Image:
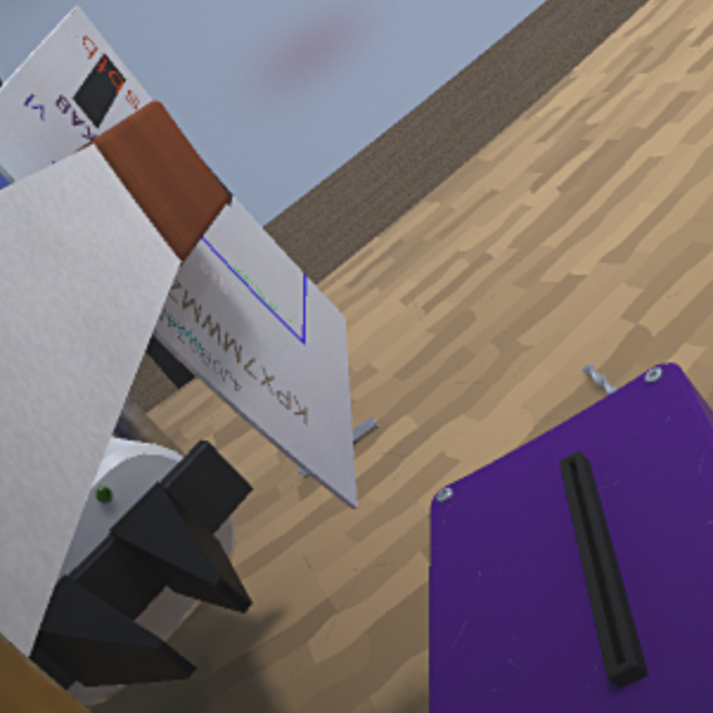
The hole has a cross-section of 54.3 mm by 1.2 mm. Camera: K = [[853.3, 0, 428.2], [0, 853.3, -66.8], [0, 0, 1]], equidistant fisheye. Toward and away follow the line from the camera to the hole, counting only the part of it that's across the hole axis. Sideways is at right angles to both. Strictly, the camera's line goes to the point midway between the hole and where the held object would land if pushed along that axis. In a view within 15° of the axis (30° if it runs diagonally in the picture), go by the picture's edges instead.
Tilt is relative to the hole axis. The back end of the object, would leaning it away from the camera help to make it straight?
Yes

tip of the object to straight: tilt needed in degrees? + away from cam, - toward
-11°

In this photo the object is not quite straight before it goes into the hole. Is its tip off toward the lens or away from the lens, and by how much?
Away from the lens, 11°

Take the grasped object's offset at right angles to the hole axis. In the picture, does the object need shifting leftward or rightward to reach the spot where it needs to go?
It needs shifting rightward.

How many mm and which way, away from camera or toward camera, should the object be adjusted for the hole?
35.1 mm toward the camera.

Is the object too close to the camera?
No.

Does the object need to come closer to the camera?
Yes.
